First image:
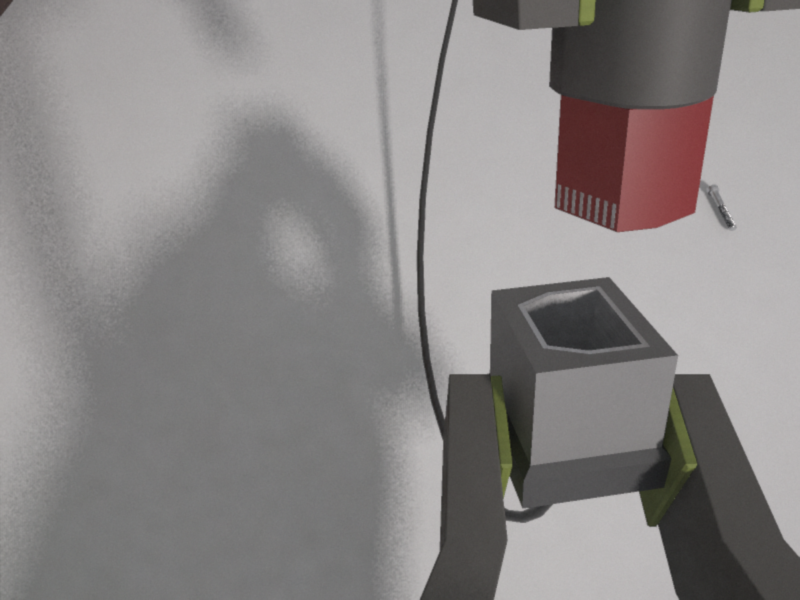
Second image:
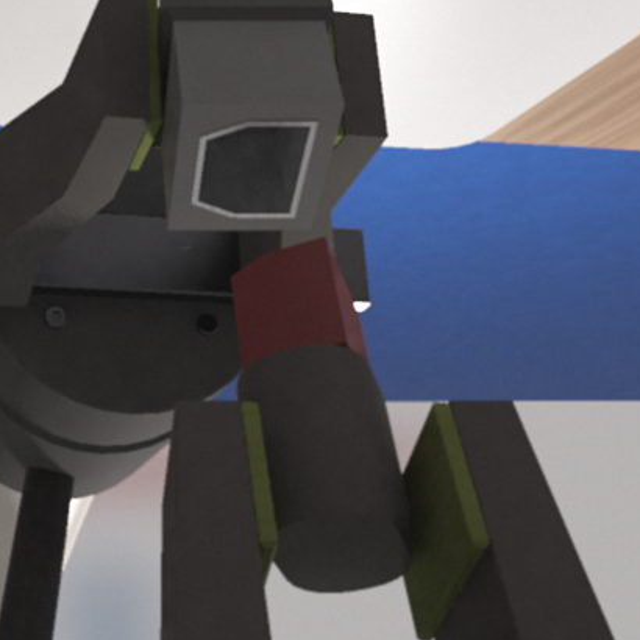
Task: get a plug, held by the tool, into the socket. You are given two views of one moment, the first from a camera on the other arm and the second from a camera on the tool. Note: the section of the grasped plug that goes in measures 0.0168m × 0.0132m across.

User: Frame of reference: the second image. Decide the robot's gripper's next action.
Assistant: Roll the plug 25° clockwise, as seen from its tail end. Move the plug 3.0 mm left and 2.8 mm to the near side. Then push it straight in.
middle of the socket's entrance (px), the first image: [576, 320]
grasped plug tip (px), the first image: [616, 209]
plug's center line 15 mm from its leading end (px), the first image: [626, 105]
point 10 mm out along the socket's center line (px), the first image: [581, 264]
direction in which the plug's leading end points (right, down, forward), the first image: [0.05, 0.88, 0.48]
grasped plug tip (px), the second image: [292, 288]
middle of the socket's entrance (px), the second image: [250, 171]
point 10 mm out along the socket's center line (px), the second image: [258, 223]
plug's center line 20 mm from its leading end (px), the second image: [315, 416]
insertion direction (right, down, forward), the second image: [0.00, -0.77, 0.64]
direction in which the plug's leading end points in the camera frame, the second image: [0.00, -0.76, 0.65]
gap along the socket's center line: 19.6 mm
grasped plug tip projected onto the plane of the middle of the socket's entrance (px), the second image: [274, 181]
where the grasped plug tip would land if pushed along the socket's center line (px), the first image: [603, 323]
